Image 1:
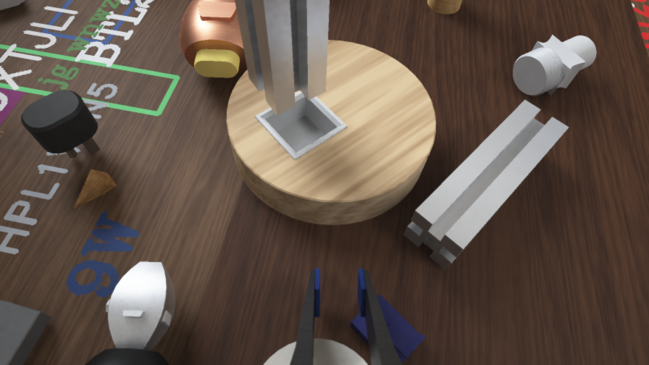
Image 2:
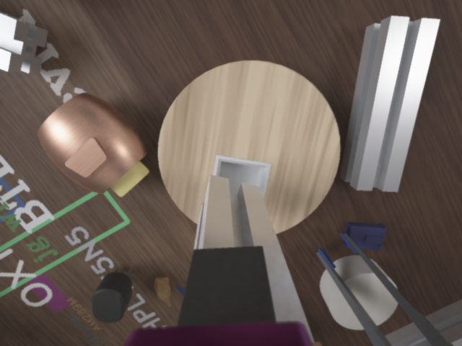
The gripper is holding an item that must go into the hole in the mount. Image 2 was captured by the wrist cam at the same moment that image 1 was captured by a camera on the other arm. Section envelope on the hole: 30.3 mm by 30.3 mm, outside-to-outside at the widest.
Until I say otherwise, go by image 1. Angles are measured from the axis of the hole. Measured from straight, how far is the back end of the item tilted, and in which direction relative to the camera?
2°, toward the camera

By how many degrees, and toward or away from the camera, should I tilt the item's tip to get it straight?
2 degrees, toward the camera.

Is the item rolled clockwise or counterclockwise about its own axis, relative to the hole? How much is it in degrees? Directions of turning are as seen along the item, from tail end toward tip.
6° clockwise

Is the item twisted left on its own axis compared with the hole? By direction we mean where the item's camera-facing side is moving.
yes

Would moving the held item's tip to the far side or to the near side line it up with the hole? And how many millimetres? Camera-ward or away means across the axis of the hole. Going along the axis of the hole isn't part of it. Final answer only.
4 mm to the near side

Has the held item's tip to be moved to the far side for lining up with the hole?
no

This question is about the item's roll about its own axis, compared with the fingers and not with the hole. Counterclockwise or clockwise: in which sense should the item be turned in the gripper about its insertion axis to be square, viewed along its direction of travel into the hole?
Counterclockwise

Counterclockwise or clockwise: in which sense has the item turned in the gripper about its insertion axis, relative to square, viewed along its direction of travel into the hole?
Clockwise

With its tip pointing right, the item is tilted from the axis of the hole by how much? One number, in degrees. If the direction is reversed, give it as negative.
1

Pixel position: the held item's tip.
(287, 85)

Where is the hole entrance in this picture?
(301, 120)

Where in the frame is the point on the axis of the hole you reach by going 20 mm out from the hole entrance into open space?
(301, 97)

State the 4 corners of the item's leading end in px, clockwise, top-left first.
(249, 78), (296, 57), (325, 91), (276, 115)

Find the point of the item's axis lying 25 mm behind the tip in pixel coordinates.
(284, 49)

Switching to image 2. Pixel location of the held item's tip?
(228, 202)

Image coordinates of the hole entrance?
(239, 185)

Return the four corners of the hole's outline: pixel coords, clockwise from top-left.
(221, 161), (264, 168), (256, 208), (214, 202)

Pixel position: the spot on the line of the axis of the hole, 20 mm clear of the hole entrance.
(241, 196)

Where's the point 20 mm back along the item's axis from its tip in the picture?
(229, 218)

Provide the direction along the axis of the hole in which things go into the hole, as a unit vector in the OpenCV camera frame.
[-0.03, -0.29, 0.96]

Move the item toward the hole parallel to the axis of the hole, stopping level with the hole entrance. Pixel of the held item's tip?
(227, 188)

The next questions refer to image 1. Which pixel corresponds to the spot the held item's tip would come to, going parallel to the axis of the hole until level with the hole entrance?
(288, 115)

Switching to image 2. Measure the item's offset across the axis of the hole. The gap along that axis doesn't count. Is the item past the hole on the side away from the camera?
Yes
